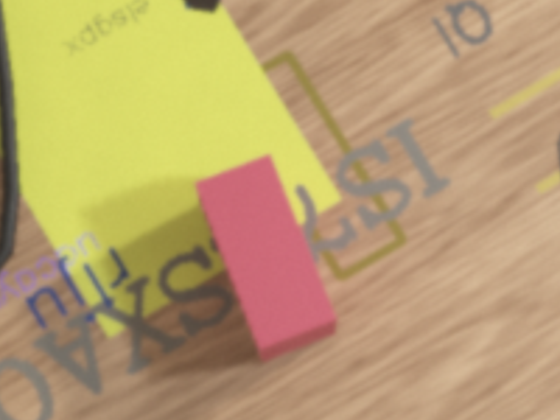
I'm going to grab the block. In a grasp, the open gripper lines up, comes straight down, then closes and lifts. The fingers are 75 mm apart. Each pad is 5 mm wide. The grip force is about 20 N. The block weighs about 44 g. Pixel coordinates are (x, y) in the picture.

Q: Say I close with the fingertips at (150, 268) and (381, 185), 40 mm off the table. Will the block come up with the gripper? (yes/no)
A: no
